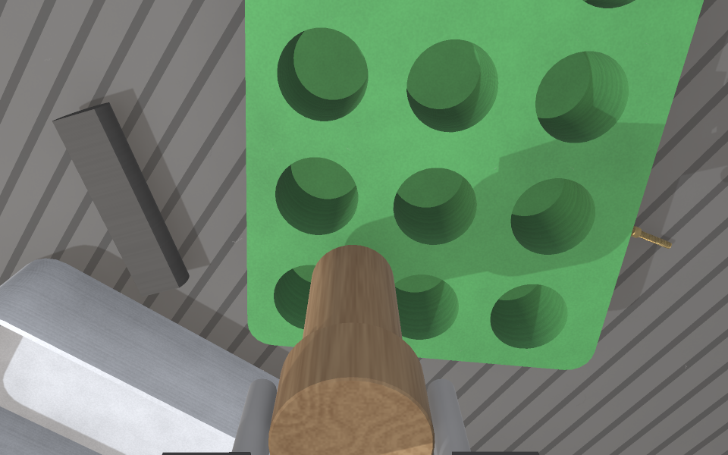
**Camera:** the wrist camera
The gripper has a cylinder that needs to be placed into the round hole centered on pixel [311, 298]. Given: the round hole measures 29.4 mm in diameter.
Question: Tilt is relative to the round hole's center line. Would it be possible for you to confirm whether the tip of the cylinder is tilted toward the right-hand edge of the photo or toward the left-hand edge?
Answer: It is tilted toward the left-hand edge.
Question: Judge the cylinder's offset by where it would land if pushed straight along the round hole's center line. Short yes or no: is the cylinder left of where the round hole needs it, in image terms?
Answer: No
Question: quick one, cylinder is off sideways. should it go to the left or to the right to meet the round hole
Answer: to the left
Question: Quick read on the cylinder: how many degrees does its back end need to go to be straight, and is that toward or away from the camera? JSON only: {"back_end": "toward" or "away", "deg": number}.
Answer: {"back_end": "away", "deg": 2}
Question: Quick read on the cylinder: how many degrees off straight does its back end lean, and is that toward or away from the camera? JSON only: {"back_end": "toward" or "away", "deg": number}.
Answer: {"back_end": "toward", "deg": 2}
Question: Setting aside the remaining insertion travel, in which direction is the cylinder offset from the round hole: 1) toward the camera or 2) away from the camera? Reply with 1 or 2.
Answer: 1
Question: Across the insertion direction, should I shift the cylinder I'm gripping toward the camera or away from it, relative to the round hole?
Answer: I should shift it away from the camera.
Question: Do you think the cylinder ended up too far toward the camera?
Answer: Yes
